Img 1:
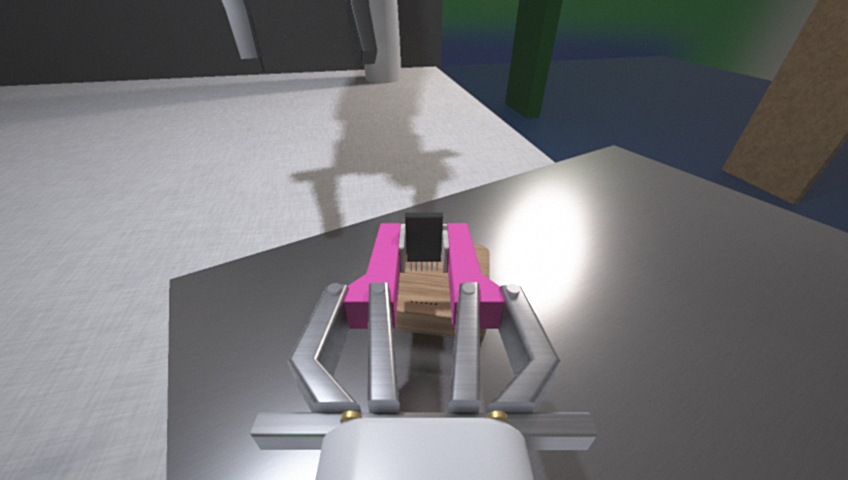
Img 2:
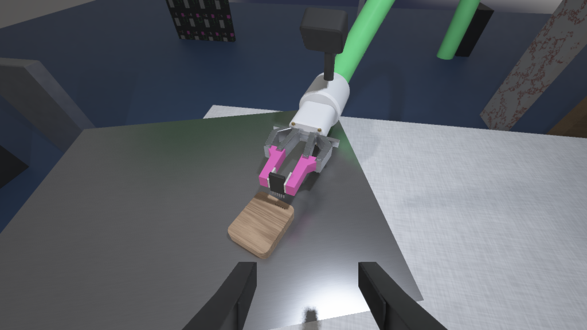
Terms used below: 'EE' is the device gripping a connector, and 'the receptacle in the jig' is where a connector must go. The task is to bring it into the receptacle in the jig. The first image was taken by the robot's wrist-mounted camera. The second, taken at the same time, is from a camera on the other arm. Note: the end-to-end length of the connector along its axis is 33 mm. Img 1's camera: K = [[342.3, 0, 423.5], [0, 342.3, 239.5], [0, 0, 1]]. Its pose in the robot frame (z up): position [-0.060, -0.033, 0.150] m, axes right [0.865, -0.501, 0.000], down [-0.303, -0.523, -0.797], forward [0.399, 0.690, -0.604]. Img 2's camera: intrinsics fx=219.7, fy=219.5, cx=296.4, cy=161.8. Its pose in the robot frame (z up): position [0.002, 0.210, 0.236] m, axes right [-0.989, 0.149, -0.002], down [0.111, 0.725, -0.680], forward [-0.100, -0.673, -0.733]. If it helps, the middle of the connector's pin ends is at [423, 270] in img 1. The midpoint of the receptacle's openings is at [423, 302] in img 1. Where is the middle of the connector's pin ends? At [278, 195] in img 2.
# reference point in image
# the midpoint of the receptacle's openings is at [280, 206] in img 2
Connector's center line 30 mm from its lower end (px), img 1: [424, 220]
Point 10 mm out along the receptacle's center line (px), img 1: [423, 289]
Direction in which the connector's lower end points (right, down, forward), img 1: [0.00, 0.77, 0.64]
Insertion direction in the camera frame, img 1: [0.00, 0.80, 0.60]
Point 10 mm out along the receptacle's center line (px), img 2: [279, 201]
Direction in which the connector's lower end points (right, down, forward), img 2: [-0.01, 0.71, 0.70]
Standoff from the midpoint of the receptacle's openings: 0.0222 m
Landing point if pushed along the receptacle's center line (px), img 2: [279, 206]
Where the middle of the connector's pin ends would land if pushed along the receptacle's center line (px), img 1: [423, 301]
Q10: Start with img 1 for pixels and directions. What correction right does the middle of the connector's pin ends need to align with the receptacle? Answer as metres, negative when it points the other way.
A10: -0.0001
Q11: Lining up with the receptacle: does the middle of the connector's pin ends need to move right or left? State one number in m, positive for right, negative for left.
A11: -0.0001
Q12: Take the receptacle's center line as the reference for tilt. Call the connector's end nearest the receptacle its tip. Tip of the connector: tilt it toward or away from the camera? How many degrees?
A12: Toward, 3°
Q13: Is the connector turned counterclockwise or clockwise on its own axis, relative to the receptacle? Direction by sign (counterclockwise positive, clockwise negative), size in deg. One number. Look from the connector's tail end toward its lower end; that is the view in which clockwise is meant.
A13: +9
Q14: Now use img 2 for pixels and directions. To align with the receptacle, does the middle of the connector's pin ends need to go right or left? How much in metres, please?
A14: Right, 0.0005 m
